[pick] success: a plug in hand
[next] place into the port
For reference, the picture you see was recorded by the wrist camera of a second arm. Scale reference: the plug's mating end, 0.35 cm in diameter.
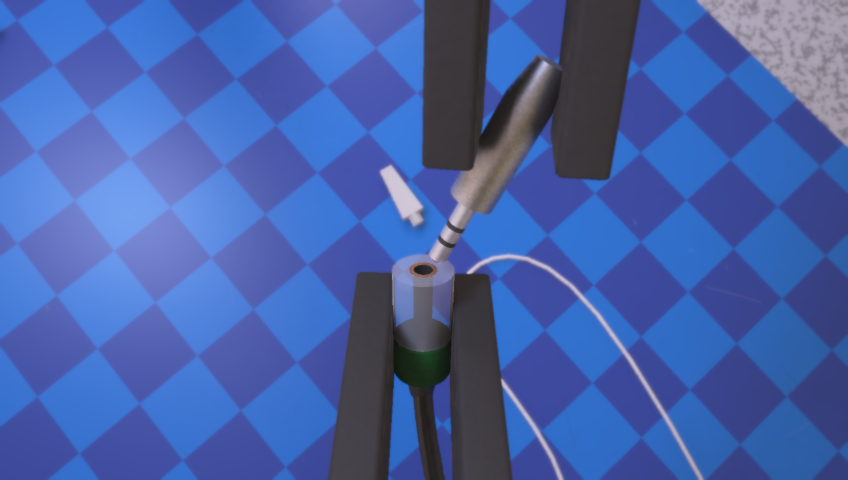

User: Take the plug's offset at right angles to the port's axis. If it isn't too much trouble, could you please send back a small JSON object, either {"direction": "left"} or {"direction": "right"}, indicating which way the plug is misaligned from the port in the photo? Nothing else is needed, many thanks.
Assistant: {"direction": "right"}
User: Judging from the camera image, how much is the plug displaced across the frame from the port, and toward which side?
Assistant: 2.4 mm toward the right
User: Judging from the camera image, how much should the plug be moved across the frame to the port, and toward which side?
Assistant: 2.4 mm toward the left
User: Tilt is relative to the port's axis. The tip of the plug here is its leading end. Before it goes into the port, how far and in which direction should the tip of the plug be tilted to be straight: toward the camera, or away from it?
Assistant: 3° toward the camera
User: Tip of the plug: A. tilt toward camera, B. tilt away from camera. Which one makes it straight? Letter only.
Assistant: A
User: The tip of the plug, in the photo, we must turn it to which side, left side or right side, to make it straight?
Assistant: right
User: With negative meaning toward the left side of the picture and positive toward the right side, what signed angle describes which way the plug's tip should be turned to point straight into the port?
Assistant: +25°
